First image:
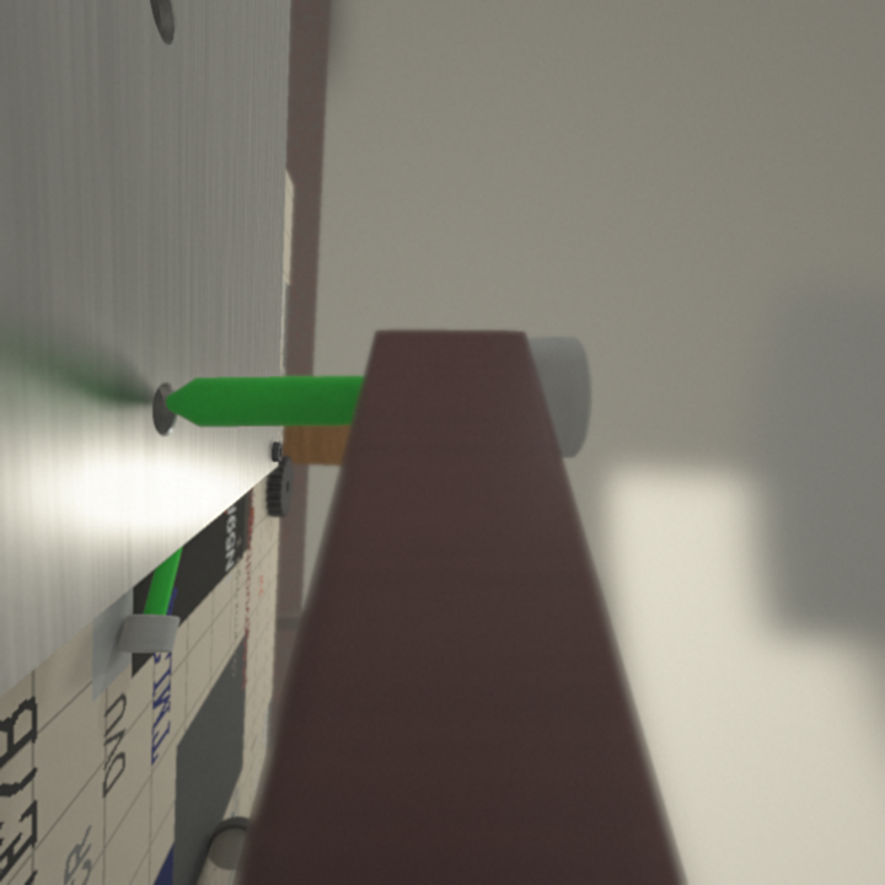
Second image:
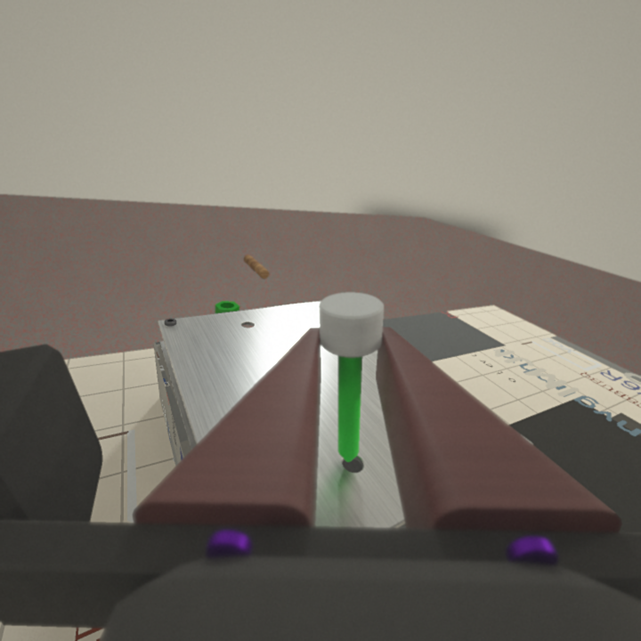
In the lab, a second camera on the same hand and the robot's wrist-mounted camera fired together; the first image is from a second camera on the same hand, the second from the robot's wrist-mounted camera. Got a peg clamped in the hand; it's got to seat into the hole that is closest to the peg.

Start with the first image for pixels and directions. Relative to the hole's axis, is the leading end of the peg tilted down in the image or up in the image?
Down
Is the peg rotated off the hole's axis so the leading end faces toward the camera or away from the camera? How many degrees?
Away, 7°
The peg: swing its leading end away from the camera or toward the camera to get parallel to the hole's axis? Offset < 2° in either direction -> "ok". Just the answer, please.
Toward
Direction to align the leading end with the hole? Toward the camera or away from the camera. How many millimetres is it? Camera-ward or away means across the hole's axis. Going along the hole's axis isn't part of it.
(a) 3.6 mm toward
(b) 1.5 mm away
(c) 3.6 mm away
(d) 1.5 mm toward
b
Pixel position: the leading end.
(170, 402)
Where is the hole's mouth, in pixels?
(165, 409)
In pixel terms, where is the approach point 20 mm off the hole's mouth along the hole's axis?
(310, 418)
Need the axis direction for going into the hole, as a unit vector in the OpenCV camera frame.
[-0.99, -0.06, -0.13]
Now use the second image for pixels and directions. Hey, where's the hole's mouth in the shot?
(352, 463)
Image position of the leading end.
(348, 459)
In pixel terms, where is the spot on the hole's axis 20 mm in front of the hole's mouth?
(364, 417)
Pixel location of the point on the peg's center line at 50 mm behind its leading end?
(350, 323)
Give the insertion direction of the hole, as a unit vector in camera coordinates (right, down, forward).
[-0.13, 0.89, 0.44]
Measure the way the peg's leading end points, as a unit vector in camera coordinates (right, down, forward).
[0.02, 0.90, 0.43]
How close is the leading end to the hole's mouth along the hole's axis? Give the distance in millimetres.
1.3 mm
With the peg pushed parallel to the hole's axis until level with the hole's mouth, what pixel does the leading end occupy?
(347, 461)
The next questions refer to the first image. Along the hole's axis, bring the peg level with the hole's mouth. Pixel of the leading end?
(161, 402)
